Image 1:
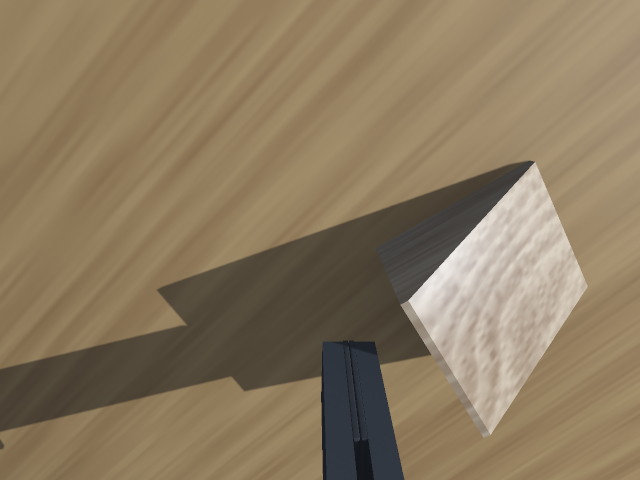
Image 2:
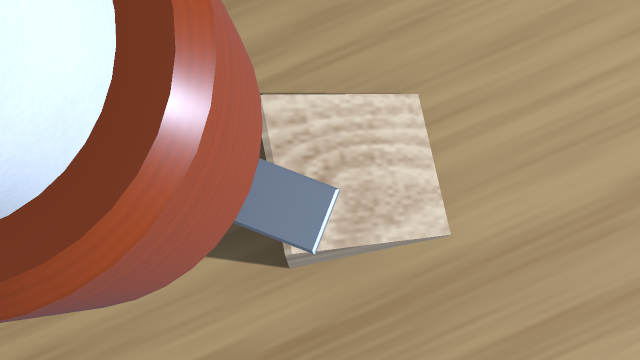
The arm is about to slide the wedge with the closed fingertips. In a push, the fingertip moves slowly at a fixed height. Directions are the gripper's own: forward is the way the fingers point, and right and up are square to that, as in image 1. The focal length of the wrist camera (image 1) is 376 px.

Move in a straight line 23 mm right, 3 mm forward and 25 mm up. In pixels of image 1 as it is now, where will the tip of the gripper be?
(438, 287)

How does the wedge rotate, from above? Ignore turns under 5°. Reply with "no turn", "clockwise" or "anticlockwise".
clockwise
